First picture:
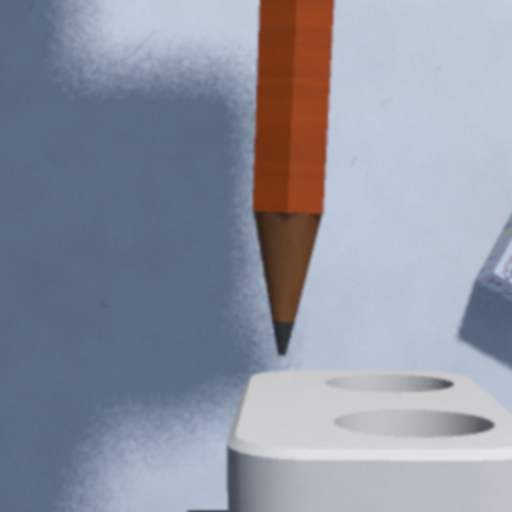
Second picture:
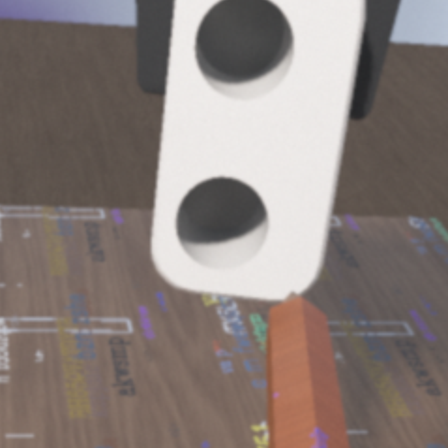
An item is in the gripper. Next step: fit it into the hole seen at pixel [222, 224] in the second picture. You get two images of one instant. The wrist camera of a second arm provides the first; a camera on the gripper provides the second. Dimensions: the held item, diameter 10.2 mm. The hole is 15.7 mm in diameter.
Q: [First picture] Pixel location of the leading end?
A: (281, 355)

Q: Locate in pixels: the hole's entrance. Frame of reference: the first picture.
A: (389, 382)

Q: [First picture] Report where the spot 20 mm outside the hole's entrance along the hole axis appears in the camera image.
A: (394, 213)

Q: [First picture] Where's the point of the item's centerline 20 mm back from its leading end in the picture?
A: (288, 195)

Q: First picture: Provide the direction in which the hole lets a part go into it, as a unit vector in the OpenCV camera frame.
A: [0.00, 0.96, 0.27]

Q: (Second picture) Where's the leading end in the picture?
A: (292, 294)

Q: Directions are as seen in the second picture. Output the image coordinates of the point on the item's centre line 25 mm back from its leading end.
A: (297, 342)

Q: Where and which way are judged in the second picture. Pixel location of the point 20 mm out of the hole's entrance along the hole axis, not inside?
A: (223, 257)

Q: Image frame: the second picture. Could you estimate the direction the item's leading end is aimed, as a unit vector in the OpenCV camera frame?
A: [0.03, -0.46, 0.89]

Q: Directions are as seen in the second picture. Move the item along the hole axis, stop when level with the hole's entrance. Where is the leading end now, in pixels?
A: (291, 290)

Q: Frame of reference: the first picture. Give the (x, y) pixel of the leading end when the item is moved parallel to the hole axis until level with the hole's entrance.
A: (281, 372)

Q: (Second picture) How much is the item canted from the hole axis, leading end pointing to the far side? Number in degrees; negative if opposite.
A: 1

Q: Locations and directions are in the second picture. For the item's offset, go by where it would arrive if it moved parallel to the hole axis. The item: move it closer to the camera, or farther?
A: Closer

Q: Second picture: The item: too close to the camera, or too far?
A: Too far

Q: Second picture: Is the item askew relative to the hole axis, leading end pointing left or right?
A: right

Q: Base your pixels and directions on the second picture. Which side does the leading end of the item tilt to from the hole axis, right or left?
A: right
